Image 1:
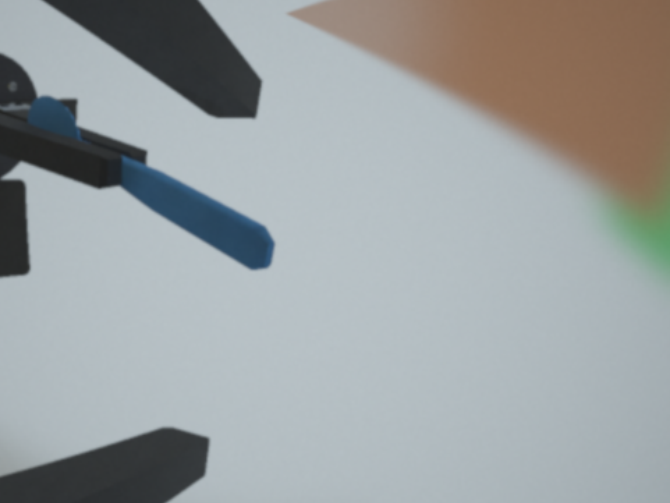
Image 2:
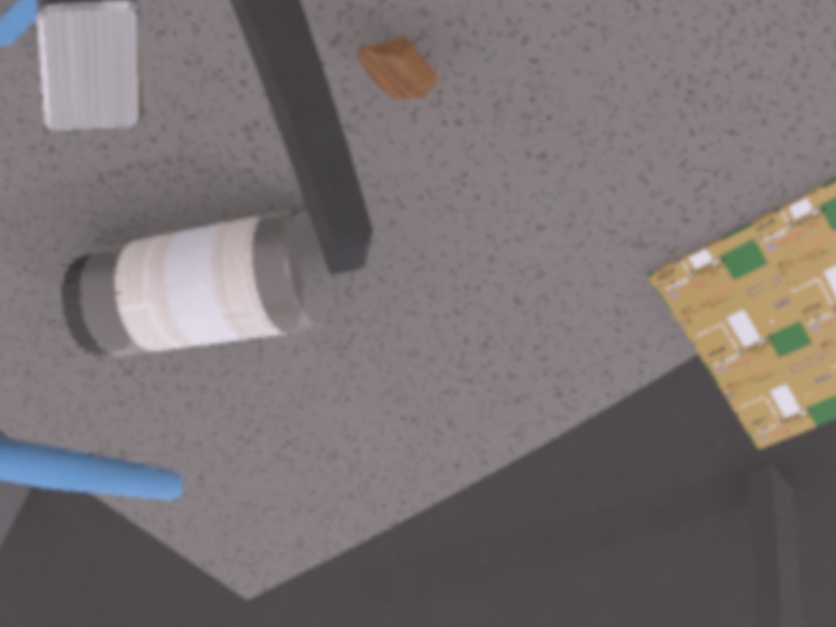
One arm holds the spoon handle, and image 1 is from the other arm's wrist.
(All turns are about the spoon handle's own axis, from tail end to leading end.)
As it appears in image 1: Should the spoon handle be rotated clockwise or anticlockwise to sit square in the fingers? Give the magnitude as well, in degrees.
5° clockwise
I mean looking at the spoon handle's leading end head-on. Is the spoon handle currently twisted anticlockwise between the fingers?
Yes
